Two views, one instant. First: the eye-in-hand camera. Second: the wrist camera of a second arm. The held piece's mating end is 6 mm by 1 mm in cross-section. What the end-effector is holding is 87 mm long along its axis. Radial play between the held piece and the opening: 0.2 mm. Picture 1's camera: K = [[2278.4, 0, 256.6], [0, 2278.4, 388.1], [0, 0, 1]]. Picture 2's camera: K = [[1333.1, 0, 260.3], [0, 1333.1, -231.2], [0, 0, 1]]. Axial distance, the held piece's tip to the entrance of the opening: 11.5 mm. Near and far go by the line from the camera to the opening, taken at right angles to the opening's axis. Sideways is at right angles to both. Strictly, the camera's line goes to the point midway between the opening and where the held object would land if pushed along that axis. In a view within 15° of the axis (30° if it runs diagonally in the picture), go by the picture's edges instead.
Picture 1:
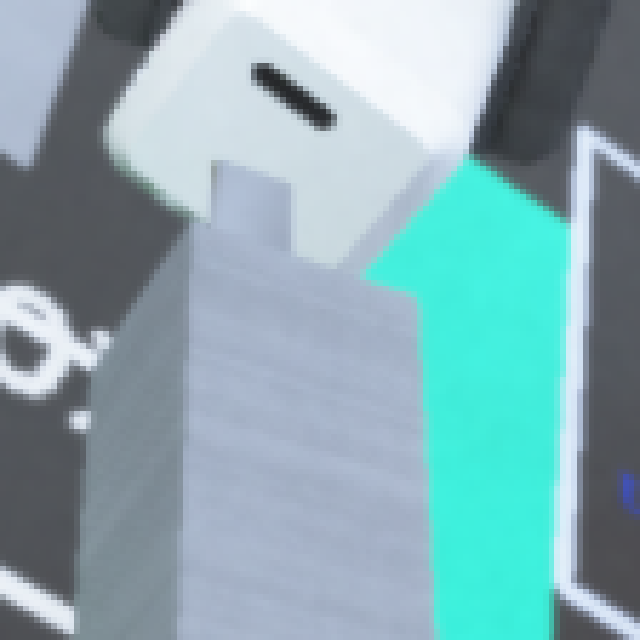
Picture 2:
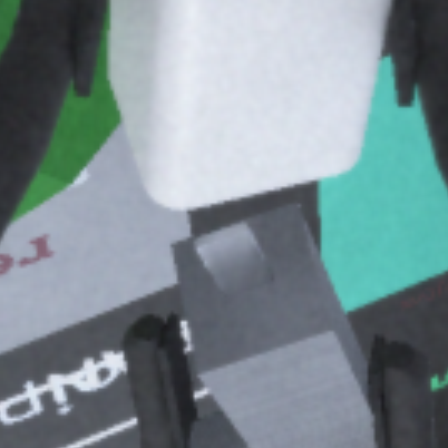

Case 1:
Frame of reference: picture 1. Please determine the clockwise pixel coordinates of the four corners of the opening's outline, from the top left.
(262, 61), (336, 116), (324, 131), (250, 76)
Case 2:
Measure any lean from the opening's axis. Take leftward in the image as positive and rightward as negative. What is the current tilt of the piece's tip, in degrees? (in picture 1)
18°
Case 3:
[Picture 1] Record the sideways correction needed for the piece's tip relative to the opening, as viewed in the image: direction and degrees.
Right, 18°
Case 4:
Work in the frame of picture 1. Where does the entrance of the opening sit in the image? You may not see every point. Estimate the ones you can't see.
(293, 96)
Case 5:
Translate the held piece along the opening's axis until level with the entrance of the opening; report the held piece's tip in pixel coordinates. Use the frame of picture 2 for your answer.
(229, 162)
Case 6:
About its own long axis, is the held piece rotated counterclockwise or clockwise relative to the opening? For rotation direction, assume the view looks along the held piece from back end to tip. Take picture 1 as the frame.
Counterclockwise
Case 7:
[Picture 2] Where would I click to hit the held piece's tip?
(220, 234)
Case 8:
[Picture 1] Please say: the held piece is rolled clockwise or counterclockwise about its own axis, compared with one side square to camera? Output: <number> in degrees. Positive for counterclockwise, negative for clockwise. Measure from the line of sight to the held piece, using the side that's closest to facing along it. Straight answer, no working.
-26
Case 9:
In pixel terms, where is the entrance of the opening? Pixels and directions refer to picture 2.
(229, 163)
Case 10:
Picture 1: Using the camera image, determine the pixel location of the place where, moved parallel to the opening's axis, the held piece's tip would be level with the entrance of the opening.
(292, 97)
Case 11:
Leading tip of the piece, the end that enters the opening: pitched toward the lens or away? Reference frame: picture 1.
Toward the lens
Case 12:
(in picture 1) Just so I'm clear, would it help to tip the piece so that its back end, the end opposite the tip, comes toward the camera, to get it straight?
Yes
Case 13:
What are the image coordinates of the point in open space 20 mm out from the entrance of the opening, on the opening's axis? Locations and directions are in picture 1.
(221, 238)
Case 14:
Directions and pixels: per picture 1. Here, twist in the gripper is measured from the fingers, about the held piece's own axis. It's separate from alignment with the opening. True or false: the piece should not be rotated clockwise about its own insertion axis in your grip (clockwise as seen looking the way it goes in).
True
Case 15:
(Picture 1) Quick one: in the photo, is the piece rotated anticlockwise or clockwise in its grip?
It's rotated clockwise in its grip.
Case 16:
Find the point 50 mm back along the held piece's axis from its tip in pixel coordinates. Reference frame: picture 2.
(307, 391)
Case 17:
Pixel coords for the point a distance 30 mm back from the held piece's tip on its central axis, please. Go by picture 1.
(249, 548)
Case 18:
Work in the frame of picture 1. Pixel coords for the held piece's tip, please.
(253, 175)
